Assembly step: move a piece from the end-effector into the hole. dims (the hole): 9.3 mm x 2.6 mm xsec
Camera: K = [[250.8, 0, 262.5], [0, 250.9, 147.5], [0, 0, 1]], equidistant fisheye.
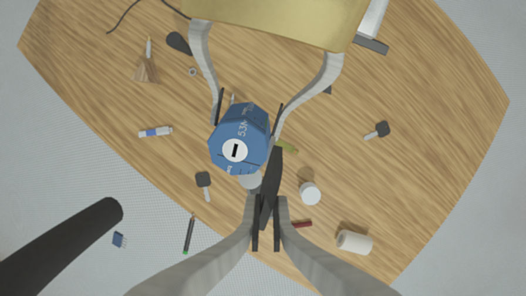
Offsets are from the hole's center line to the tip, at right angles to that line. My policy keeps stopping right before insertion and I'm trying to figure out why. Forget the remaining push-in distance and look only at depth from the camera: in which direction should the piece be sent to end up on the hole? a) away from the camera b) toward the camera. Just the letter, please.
a

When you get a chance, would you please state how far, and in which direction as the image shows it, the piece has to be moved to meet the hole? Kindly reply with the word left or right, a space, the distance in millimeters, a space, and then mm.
left 18.4 mm

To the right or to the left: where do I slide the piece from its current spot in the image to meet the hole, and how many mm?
To the left, 18.4 mm

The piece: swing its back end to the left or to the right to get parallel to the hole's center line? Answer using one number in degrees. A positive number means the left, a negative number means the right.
0.0

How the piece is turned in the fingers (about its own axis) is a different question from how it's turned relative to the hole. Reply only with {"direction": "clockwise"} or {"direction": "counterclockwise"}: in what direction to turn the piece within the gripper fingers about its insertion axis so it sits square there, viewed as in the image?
{"direction": "counterclockwise"}

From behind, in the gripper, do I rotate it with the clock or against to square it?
against
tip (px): [272, 140]
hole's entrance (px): [234, 150]
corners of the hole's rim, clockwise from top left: [234, 142], [238, 144], [235, 157], [231, 156]
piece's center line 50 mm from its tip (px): [267, 201]
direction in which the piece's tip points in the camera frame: [0.06, -0.44, 0.90]
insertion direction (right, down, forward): [0.06, -0.44, 0.90]
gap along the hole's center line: 1.04 cm
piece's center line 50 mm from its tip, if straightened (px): [267, 201]
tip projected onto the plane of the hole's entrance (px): [272, 132]
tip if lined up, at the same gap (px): [231, 159]
